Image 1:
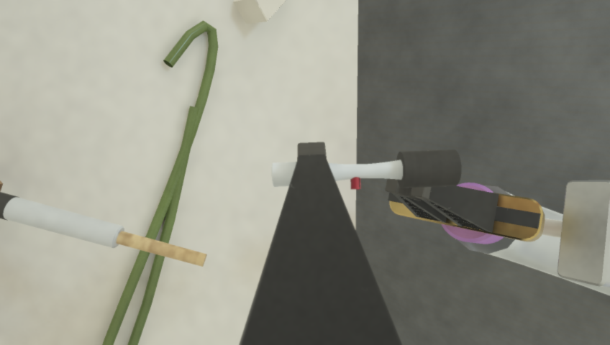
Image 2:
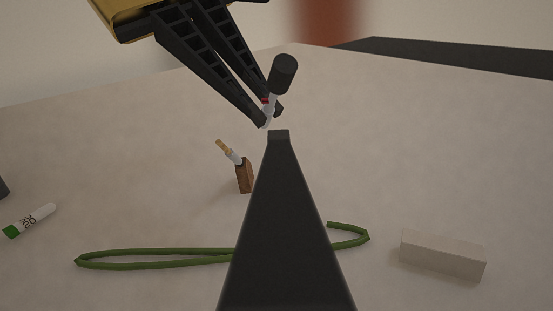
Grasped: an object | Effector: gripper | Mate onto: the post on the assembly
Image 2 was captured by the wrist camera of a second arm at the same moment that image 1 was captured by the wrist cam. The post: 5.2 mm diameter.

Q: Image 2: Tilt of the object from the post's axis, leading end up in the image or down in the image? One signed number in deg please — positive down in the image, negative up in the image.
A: 8

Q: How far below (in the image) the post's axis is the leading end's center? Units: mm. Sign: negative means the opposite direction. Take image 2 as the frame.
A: -9.3

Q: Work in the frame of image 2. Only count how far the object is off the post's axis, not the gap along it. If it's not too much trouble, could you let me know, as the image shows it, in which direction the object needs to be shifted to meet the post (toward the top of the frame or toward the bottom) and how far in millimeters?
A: Toward the bottom of the frame, 9.3 mm

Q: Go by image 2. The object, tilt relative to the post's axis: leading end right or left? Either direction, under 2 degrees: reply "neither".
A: left

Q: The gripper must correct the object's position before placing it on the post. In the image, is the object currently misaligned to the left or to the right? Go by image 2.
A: To the right
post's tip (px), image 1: (204, 260)
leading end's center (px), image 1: (272, 174)
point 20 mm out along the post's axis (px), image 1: (252, 273)
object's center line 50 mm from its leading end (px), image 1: (400, 169)
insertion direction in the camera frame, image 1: [-0.95, -0.29, -0.10]
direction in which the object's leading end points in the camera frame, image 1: [-1.00, 0.04, 0.02]
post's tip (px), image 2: (218, 142)
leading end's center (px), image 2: (263, 123)
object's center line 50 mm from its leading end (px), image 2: (277, 85)
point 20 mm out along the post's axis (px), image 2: (210, 134)
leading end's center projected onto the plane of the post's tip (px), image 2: (265, 130)
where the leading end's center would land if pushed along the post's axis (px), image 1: (232, 162)
